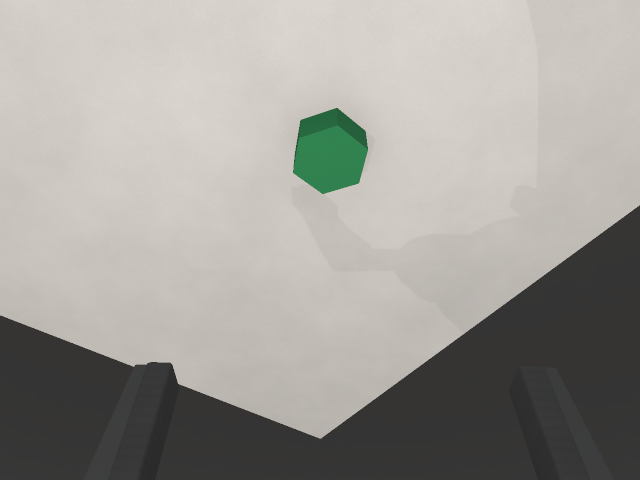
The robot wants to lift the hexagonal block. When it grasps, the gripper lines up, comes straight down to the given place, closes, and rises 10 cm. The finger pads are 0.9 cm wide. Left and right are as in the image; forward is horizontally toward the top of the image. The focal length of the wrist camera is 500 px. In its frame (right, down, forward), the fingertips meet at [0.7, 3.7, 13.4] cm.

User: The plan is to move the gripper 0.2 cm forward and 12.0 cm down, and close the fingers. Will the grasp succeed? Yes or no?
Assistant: No

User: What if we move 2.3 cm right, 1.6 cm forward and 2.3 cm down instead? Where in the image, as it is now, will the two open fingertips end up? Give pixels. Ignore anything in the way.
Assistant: [266, 274] and [584, 276]

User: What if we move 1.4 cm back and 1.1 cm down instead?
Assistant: [192, 374] and [491, 376]
